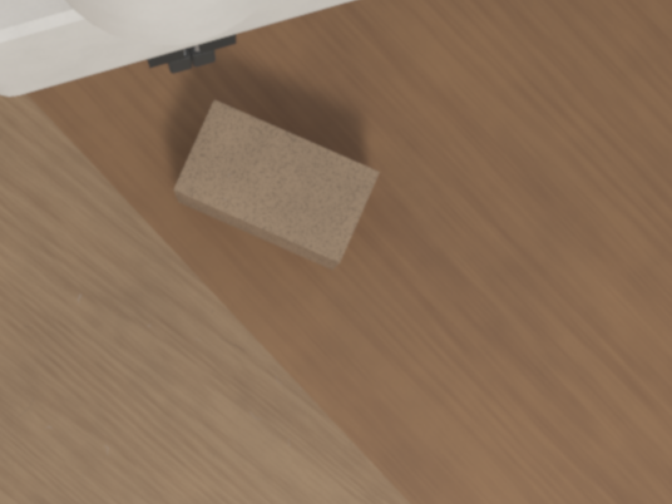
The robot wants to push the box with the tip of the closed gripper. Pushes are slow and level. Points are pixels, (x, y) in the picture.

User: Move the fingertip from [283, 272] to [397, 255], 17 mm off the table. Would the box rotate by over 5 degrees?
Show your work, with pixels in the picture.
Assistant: In the picture, it goes mostly right.
The center of mass is at [275, 187].
The push's line passes below the center of mass.
Pushing right, below the center of mass, turns it counterclockwise.
Answer: Yes
